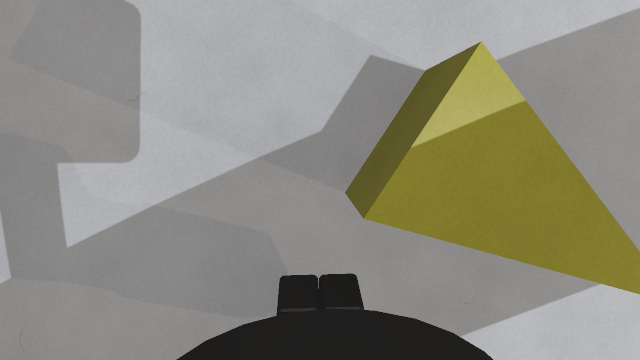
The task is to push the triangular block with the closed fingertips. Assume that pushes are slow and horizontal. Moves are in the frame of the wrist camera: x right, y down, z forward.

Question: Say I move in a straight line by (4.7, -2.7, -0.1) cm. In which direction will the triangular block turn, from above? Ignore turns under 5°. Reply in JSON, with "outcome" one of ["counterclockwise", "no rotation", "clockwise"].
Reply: {"outcome": "counterclockwise"}
